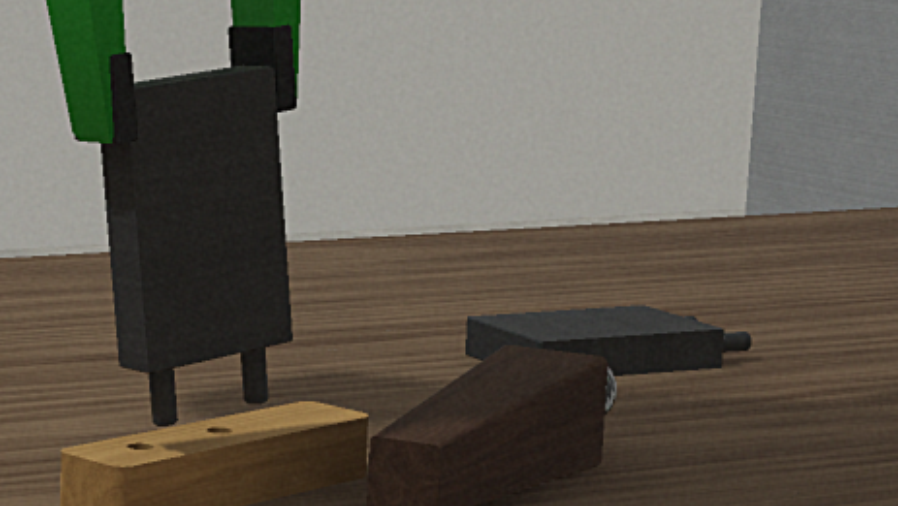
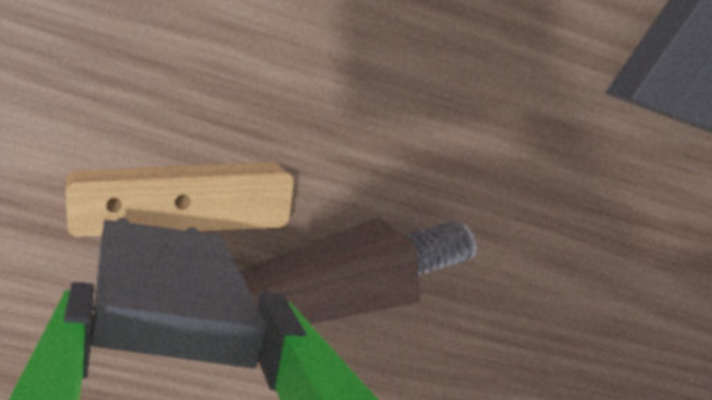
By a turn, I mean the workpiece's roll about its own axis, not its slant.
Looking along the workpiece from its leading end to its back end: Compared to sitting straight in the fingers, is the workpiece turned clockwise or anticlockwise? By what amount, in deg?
5° anticlockwise

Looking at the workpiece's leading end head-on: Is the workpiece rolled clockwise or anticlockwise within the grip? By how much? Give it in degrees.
5° anticlockwise

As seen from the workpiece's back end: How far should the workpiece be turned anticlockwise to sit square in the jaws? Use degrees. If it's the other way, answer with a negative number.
5

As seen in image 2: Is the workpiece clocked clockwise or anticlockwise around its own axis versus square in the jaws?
clockwise
